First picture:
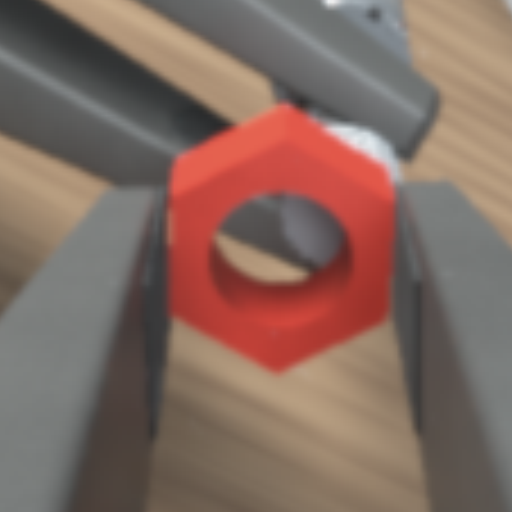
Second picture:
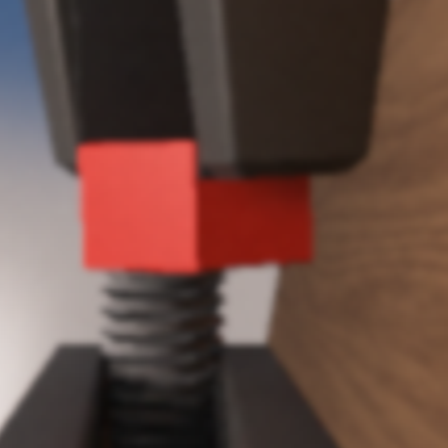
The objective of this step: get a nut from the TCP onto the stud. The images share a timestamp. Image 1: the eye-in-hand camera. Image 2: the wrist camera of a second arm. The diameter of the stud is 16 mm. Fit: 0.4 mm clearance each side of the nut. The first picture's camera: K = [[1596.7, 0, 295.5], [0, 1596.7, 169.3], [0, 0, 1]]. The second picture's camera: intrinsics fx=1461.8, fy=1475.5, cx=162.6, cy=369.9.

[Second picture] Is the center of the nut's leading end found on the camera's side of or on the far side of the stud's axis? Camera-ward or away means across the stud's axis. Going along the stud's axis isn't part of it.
camera's side

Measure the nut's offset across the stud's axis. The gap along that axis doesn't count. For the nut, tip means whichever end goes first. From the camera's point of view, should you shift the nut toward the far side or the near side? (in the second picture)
The far side

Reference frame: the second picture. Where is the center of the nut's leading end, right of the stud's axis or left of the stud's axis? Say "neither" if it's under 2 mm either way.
right

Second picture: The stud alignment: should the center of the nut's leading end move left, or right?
left

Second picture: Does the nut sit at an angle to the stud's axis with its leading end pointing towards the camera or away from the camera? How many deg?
towards, 2 degrees
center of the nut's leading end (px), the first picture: [280, 218]
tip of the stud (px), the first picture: [340, 212]
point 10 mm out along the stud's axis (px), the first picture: [340, 243]
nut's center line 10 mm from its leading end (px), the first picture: [280, 248]
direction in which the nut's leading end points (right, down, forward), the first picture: [-0.02, -0.32, 0.95]
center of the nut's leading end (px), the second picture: [199, 260]
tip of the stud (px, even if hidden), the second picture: [163, 262]
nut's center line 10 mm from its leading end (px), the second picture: [197, 173]
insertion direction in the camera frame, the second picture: [-0.01, 0.98, 0.18]
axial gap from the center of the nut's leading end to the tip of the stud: 0.9 mm
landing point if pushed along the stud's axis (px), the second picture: [199, 268]
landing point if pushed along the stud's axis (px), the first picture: [280, 215]
